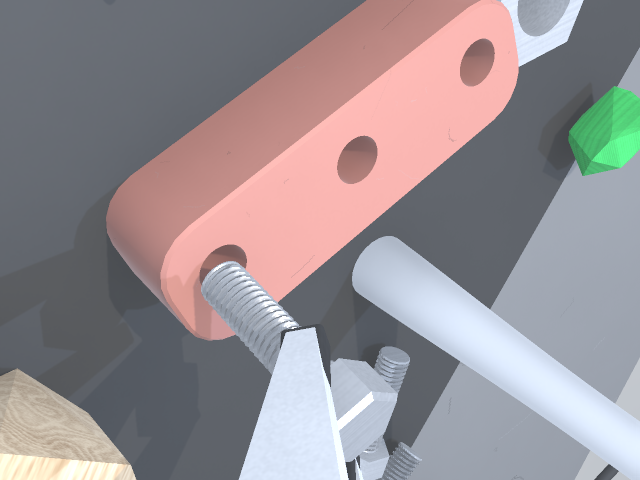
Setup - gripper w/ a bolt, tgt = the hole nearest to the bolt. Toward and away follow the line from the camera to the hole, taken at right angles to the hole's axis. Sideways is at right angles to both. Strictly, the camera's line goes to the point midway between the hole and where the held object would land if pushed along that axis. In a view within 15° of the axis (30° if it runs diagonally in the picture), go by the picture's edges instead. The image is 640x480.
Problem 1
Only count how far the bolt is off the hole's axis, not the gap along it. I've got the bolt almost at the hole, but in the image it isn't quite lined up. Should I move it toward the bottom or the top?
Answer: top
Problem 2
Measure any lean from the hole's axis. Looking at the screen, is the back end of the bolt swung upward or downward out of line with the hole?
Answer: downward
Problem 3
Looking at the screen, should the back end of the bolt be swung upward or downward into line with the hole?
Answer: upward
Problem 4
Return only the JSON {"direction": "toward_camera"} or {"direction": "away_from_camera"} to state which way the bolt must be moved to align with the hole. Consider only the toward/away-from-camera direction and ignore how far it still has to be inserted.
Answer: {"direction": "away_from_camera"}
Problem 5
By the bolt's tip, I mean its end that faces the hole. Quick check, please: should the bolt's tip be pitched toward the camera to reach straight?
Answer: No
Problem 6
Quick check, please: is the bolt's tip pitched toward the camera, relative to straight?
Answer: Yes
